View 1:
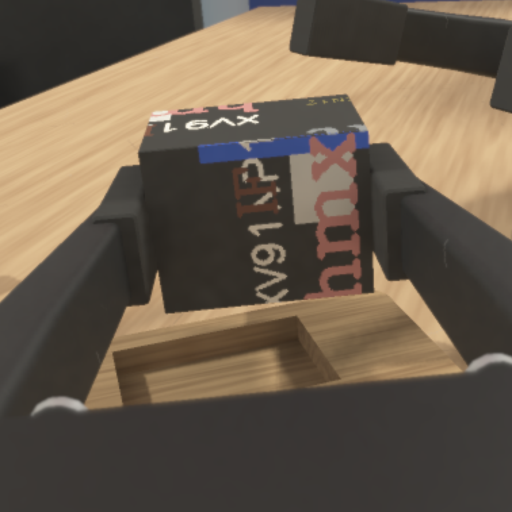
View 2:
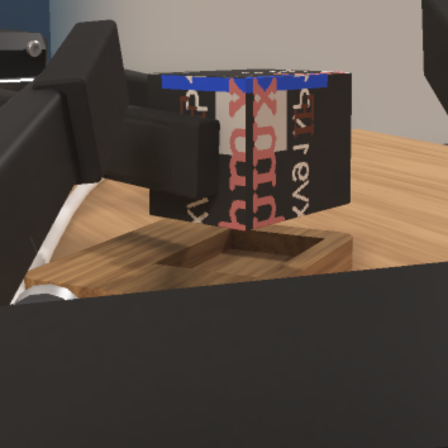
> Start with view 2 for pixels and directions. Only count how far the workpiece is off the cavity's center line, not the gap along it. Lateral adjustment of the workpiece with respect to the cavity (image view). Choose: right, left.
Left

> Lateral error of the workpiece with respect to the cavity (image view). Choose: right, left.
Right

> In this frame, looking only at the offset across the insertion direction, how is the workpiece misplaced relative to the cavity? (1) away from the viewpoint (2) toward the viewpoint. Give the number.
2
